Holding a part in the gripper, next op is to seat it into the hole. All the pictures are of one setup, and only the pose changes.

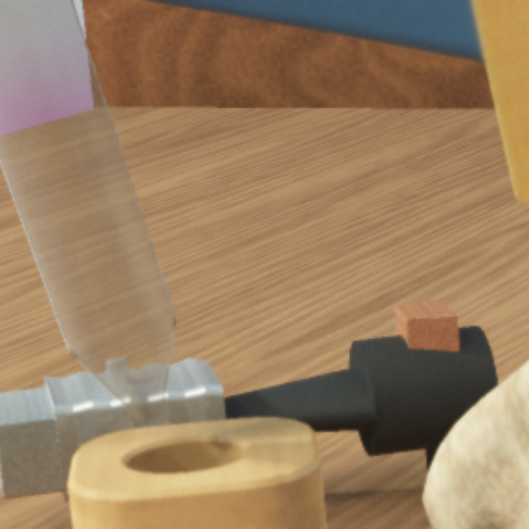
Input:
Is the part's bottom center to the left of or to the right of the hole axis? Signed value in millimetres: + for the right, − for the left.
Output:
-3.6
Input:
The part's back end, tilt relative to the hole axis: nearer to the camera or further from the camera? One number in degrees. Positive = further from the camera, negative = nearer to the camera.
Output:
-18.0

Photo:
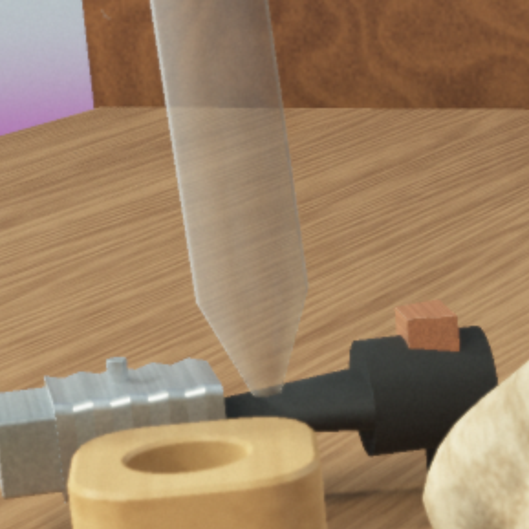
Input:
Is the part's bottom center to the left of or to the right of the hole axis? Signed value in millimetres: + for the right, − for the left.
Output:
9.7
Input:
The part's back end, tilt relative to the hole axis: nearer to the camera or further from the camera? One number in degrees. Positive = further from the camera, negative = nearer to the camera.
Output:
4.0

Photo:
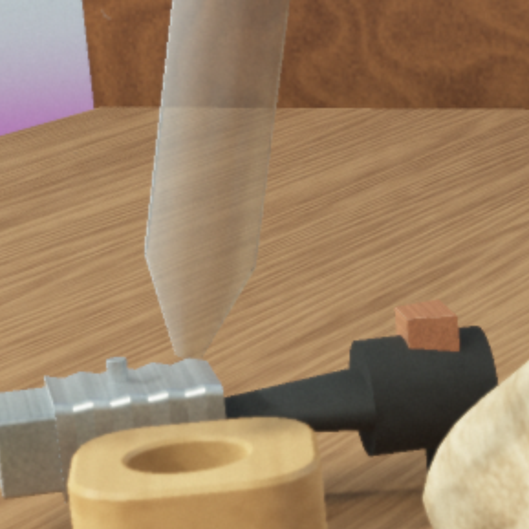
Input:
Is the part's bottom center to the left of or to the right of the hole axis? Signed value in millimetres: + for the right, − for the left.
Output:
1.4
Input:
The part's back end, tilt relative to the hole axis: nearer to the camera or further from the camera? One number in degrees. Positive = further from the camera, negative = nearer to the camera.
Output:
-3.0

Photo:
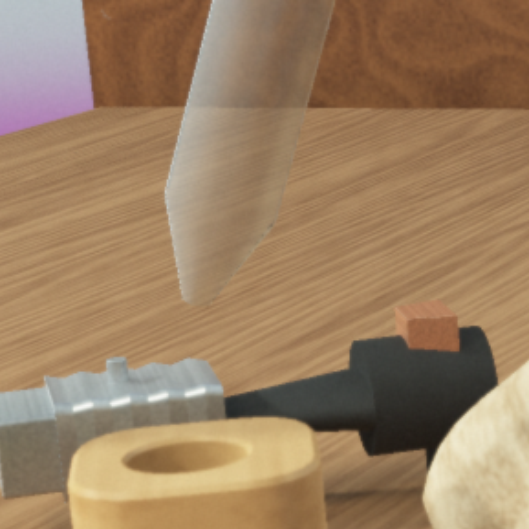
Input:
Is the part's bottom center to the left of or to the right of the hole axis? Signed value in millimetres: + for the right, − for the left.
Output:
2.8
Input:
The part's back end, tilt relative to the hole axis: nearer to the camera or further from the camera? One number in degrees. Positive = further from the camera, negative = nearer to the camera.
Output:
-8.0
